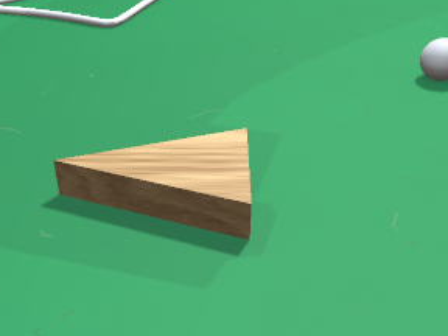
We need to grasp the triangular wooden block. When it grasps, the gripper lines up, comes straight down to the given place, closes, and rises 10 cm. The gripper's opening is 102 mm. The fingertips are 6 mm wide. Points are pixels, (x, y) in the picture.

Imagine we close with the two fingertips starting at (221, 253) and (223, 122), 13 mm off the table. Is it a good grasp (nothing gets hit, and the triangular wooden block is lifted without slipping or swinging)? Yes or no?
Yes
